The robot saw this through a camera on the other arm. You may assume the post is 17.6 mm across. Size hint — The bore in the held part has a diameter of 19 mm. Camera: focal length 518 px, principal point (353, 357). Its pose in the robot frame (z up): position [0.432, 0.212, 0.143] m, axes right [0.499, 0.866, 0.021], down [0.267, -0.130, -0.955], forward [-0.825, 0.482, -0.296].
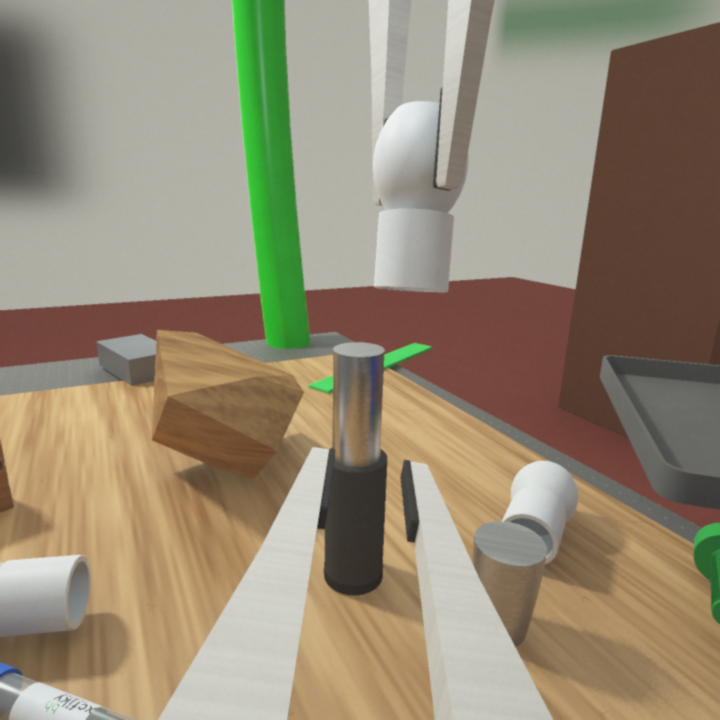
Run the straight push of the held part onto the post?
Not yet. Tilt the held part's upper end 11.6 degrees toward the camera, pivoting on its leading end. Move the held part 16 mm left and 8 mm away from the camera. Then guide it straight on.
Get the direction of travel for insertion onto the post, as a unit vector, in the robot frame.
[0.00, 0.00, -1.00]
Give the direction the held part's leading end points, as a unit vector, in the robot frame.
[0.15, -0.14, -0.98]
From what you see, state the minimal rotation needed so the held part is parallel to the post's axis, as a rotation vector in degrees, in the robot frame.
[8, 9, 0]
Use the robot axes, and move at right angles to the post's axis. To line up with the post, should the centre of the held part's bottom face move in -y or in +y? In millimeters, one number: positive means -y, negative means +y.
9
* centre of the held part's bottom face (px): (410, 289)
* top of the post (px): (358, 349)
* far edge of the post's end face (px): (360, 342)
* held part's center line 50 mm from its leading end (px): (423, 123)
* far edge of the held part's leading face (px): (408, 290)
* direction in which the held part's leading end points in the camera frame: [-0.07, 0.99, 0.10]
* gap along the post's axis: 22 mm
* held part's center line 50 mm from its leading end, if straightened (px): (420, 114)
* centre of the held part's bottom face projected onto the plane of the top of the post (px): (406, 358)
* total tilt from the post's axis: 11.7 degrees
